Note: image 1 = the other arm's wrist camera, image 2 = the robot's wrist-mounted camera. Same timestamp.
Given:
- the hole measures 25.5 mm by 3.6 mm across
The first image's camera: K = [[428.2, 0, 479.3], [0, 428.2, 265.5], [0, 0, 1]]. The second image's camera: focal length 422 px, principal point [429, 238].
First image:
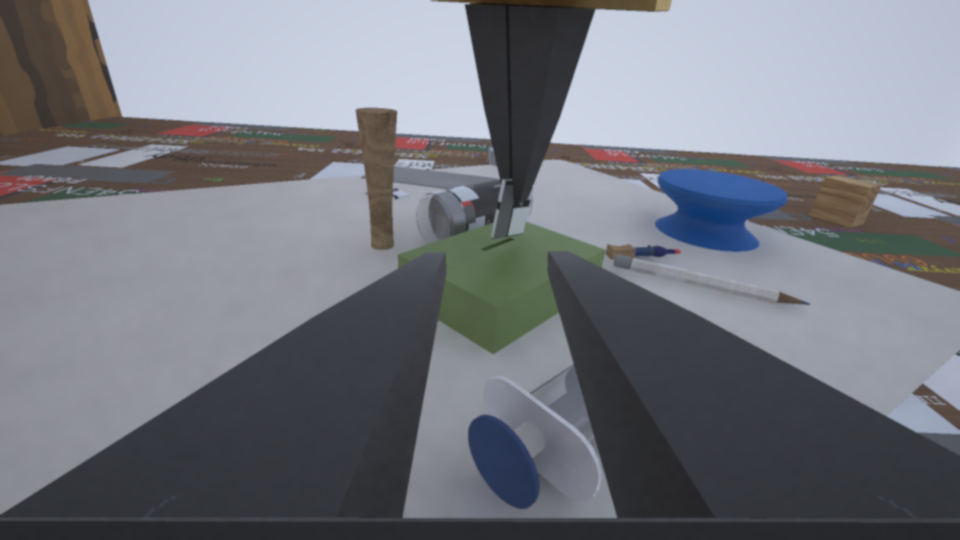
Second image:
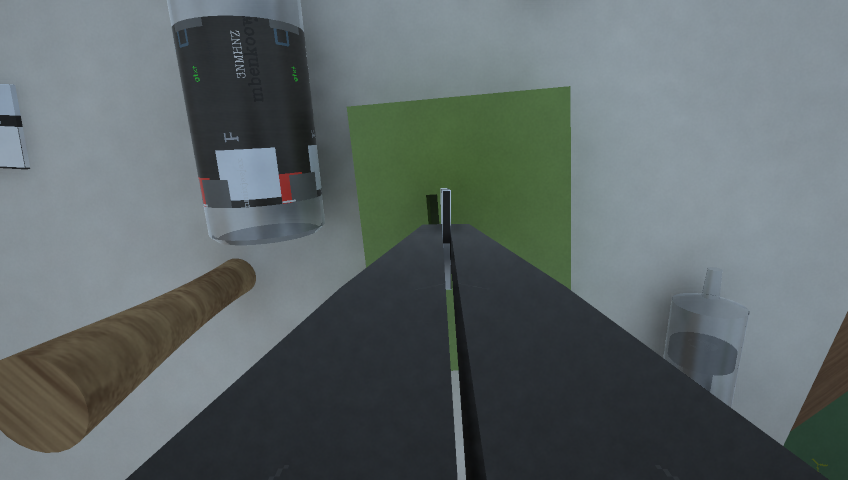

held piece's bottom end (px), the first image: [507, 236]
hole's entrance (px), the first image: [498, 244]
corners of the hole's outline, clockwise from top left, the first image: [480, 249], [510, 237], [514, 239], [484, 251]
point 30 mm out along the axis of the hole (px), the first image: [502, 191]
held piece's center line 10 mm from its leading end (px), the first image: [510, 219]
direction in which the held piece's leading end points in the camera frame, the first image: [-0.17, 0.90, 0.41]
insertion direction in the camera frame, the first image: [-0.06, 0.90, 0.44]
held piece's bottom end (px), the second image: [444, 226]
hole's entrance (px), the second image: [434, 233]
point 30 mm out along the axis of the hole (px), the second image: [428, 259]
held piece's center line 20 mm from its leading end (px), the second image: [445, 234]
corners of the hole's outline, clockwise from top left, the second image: [426, 194], [437, 194], [442, 269], [432, 270]
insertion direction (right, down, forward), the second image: [0.07, -0.24, 0.97]
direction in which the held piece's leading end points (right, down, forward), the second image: [0.02, -0.13, 0.99]
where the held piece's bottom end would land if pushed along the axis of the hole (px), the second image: [444, 223]
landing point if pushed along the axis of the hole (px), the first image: [506, 244]
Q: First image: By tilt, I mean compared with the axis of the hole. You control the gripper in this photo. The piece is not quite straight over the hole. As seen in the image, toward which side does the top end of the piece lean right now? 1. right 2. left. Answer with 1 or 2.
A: 1
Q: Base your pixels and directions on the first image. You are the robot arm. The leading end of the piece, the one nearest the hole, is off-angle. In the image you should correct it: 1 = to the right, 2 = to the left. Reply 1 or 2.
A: 1
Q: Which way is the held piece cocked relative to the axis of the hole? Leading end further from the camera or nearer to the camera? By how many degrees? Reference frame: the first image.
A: 2° nearer
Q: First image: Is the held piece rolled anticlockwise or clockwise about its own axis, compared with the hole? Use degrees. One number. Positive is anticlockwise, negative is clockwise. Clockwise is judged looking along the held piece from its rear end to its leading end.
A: -4
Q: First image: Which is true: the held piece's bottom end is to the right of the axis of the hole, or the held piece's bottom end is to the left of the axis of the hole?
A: right
